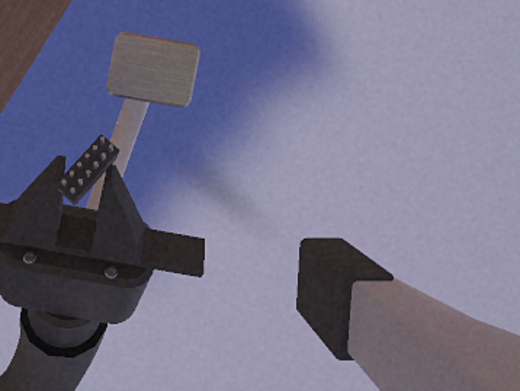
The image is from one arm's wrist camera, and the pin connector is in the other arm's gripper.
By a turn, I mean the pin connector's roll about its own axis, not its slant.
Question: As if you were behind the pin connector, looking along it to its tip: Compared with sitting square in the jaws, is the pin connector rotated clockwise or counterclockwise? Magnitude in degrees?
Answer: 32° counterclockwise

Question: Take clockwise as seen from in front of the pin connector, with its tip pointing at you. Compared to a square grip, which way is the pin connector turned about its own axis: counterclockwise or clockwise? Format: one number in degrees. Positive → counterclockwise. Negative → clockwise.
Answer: -32
